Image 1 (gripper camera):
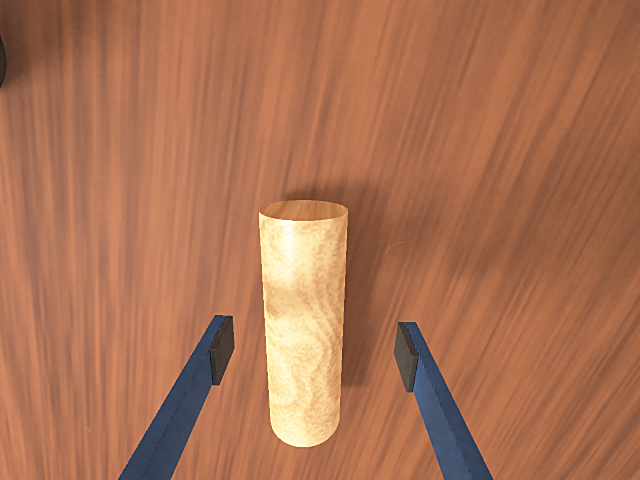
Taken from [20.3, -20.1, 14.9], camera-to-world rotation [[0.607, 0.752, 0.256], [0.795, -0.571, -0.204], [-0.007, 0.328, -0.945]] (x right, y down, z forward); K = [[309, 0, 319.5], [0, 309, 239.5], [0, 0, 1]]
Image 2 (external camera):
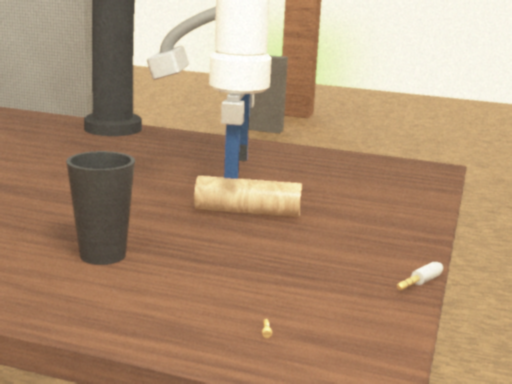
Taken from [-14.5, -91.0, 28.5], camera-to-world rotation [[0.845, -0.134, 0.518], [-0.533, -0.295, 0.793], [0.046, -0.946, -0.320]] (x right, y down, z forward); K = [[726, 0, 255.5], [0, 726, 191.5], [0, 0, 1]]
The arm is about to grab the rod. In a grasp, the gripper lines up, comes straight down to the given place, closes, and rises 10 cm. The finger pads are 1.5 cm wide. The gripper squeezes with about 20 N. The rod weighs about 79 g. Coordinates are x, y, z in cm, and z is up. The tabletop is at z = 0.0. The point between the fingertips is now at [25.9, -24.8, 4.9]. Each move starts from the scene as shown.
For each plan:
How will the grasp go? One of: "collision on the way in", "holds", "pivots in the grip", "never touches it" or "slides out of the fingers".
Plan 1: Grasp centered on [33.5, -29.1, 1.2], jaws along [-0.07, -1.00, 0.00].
never touches it
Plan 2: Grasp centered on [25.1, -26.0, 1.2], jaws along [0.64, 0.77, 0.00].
holds
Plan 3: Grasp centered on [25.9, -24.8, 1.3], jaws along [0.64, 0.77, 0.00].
holds
